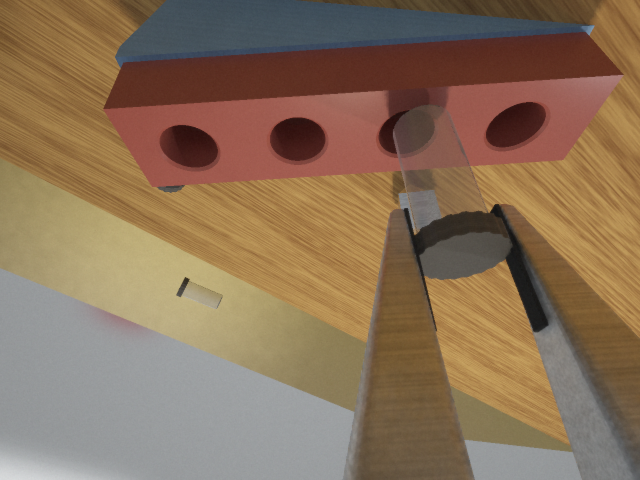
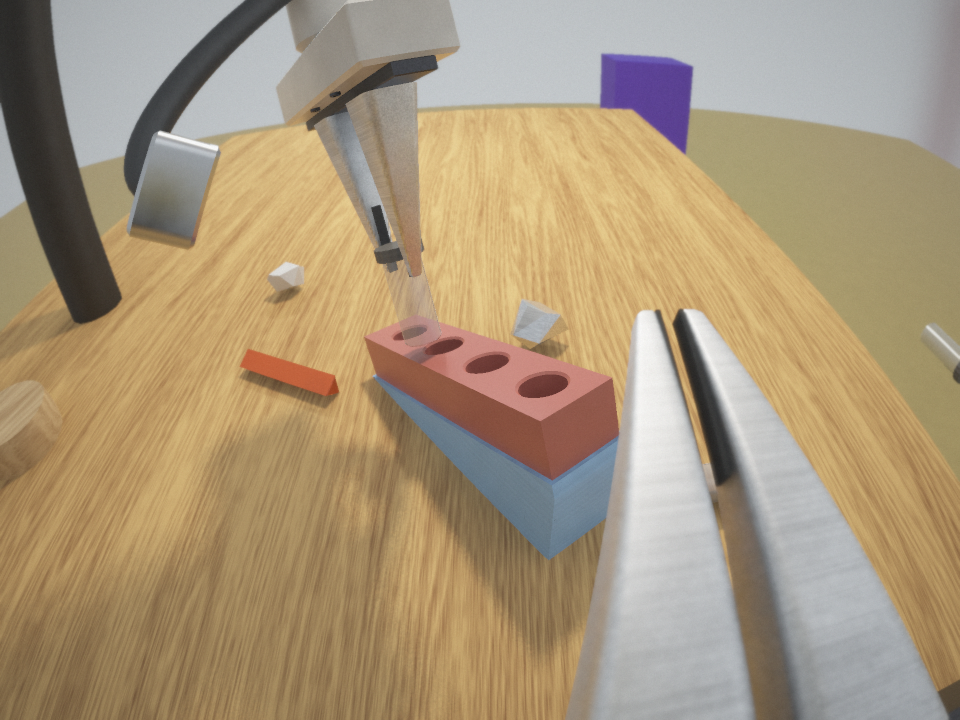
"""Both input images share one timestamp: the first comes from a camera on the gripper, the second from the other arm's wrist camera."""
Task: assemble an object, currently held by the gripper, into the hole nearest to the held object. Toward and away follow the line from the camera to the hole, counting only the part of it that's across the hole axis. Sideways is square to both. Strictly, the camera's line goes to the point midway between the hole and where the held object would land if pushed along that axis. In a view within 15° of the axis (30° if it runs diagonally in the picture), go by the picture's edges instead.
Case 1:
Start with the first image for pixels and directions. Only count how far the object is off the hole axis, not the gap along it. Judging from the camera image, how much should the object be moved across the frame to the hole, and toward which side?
5.4 mm toward the left
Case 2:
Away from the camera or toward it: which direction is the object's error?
Toward the camera.
